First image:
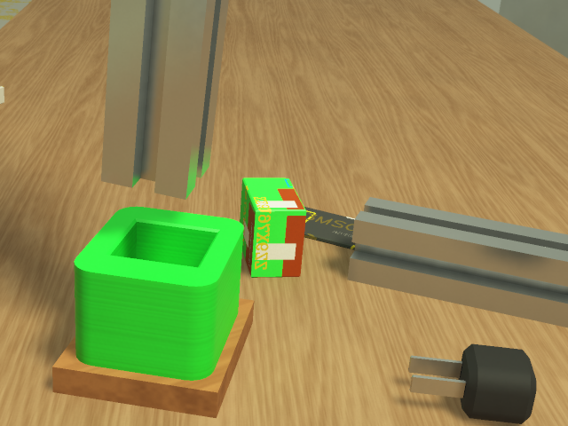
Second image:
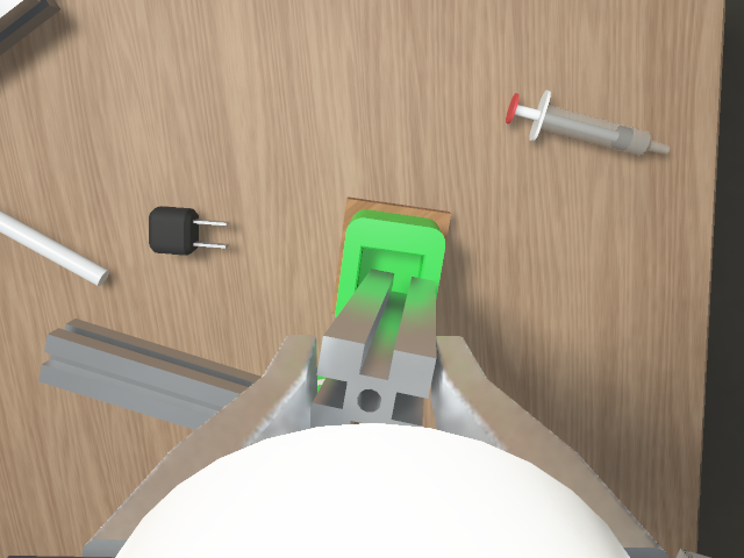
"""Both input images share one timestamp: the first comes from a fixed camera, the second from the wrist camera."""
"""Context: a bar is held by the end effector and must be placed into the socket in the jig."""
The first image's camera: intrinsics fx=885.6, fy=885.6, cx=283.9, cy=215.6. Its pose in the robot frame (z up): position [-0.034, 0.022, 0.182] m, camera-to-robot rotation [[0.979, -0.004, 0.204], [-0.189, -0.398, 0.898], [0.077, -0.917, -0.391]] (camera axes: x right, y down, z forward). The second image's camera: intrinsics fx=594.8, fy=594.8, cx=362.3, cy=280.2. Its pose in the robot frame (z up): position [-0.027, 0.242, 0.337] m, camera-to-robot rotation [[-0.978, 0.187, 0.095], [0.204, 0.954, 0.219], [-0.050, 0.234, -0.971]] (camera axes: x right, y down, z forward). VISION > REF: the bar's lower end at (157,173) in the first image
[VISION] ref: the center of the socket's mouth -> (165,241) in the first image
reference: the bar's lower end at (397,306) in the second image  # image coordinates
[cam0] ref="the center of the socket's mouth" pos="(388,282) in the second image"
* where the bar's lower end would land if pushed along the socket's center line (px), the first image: (155,234)
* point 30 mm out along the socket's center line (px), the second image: (388,297)
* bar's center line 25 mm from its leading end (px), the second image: (393,318)
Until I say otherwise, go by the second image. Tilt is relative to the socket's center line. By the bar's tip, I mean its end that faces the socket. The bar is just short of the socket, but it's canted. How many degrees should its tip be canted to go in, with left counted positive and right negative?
+4°
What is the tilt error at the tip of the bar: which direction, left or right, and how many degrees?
Right, 4°
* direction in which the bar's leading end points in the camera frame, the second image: [0.12, -0.16, 0.98]
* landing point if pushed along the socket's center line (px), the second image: (397,293)
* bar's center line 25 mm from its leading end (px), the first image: (163,107)
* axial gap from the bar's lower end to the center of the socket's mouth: 23.6 mm
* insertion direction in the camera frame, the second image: [0.05, -0.23, 0.97]
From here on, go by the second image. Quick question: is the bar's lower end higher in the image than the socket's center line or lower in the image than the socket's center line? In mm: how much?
lower, 5.7 mm
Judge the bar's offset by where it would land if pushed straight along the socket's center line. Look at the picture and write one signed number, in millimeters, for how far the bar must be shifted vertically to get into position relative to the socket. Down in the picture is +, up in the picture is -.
-5.7 mm
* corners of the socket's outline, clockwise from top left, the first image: (136,219), (217,230), (197,266), (109,253)
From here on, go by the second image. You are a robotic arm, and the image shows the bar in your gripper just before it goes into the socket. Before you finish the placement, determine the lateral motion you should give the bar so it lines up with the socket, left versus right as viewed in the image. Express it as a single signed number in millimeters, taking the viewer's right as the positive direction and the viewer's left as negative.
-4.3 mm
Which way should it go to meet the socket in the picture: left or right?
Left
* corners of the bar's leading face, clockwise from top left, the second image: (371,268), (435,281), (423,343), (360,330)
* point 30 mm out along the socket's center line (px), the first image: (167,162)
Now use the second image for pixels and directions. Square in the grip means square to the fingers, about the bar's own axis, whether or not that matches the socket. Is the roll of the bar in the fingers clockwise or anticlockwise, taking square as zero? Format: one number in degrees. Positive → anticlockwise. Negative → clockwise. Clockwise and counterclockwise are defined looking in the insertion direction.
-10
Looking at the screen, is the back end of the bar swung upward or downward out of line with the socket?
upward
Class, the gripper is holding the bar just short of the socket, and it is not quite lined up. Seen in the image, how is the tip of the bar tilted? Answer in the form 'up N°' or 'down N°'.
down 4°
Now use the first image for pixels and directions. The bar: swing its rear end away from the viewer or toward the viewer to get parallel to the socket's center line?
away
